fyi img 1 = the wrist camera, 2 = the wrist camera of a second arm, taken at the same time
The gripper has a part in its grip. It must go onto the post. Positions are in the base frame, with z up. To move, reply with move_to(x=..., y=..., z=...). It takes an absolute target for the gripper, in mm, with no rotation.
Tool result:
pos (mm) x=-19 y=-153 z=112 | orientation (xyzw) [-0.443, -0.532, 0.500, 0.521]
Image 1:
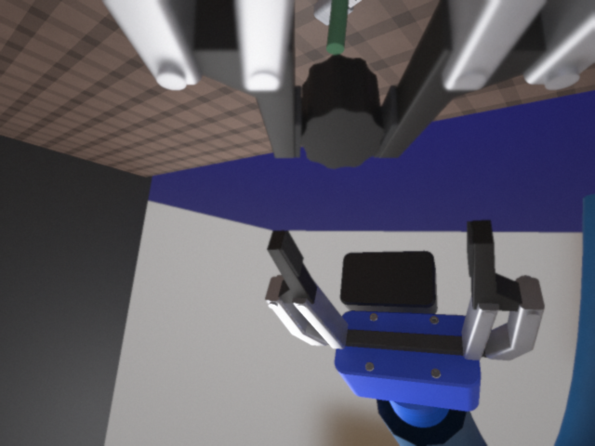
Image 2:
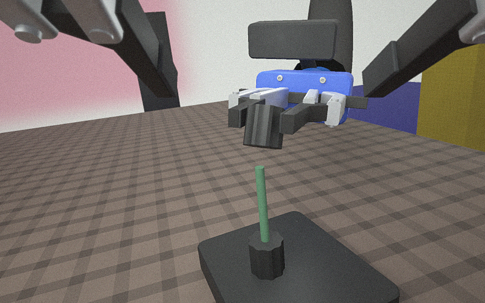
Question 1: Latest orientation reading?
[-0.443, -0.532, 0.500, 0.521]

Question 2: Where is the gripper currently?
x=-19 y=-153 z=112
